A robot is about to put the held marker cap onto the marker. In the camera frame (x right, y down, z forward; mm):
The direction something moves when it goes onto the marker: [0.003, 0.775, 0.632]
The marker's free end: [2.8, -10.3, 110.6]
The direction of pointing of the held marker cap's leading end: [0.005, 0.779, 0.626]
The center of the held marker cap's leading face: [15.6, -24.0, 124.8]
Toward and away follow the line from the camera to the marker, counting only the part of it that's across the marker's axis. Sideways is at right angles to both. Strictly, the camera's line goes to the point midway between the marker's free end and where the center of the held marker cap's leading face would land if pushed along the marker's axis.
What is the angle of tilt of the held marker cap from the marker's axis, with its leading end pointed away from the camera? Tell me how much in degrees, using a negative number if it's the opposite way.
-0.4
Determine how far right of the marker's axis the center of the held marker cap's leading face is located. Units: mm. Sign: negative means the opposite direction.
11.0
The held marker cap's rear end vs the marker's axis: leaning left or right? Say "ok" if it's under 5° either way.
ok
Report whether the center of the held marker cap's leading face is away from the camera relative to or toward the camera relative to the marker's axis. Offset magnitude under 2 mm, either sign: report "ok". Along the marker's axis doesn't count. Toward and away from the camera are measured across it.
away
